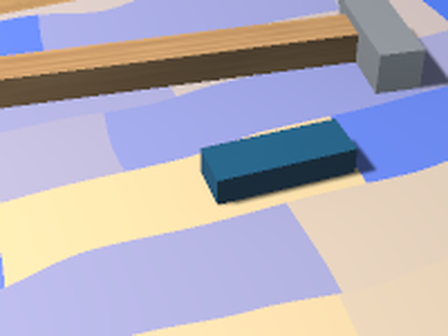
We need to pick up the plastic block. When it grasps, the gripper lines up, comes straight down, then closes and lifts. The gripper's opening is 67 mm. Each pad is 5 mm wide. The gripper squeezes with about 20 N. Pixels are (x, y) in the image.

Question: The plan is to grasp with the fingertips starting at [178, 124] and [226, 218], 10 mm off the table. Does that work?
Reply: No.
